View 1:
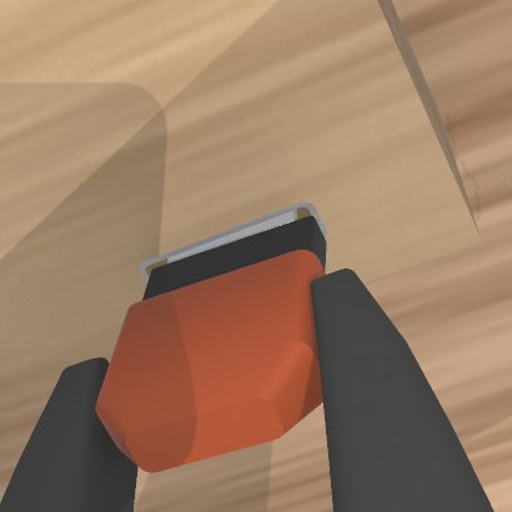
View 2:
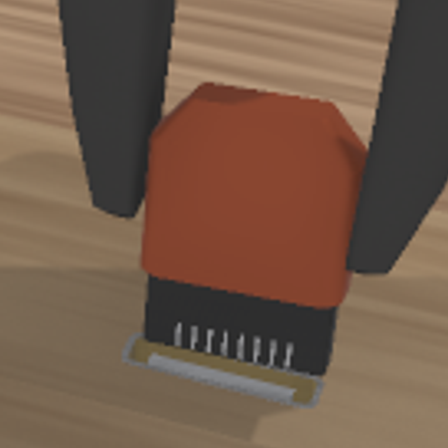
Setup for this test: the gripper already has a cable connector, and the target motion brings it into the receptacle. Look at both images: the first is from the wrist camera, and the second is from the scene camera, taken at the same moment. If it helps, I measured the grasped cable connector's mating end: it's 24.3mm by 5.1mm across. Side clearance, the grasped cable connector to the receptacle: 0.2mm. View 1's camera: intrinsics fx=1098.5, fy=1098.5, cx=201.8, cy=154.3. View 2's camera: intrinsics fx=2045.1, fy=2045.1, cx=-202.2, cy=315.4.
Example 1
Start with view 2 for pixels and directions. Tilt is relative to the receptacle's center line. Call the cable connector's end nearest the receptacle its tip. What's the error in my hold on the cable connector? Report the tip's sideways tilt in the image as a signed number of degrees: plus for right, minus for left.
2.4°
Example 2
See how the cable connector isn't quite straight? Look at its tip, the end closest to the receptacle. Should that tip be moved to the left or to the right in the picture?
Left
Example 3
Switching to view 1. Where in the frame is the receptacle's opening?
(231, 251)
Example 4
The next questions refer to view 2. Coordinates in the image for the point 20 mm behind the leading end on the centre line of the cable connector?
(250, 216)
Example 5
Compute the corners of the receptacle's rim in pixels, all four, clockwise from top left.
(137, 335), (318, 381), (309, 405), (125, 359)
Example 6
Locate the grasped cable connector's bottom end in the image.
(235, 350)
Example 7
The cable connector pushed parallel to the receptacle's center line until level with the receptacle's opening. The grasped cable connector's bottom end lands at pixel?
(232, 368)
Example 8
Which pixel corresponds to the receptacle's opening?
(221, 370)
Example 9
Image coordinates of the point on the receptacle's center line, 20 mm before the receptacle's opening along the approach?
(240, 248)
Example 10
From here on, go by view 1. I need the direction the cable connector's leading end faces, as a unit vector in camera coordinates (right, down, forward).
[0.13, -0.45, 0.89]
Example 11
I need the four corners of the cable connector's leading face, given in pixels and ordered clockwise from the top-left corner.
(150, 268), (313, 213), (328, 244), (165, 297)
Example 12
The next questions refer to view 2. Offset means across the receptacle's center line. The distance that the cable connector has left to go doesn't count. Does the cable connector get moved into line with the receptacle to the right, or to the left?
left
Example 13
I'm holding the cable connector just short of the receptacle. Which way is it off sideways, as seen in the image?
Right.
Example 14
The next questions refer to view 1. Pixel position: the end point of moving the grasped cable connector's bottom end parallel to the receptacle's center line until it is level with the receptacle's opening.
(237, 243)
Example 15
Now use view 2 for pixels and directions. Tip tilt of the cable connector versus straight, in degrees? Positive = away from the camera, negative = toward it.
-7.3°
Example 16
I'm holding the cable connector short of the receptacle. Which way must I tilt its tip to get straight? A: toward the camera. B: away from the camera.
B
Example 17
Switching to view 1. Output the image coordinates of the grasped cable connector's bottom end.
(237, 256)
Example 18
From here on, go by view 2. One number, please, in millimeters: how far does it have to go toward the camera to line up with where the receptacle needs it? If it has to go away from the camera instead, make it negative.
+0.7 mm
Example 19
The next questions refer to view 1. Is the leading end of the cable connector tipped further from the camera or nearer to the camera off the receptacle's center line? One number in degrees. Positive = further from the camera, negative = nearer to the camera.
4.8
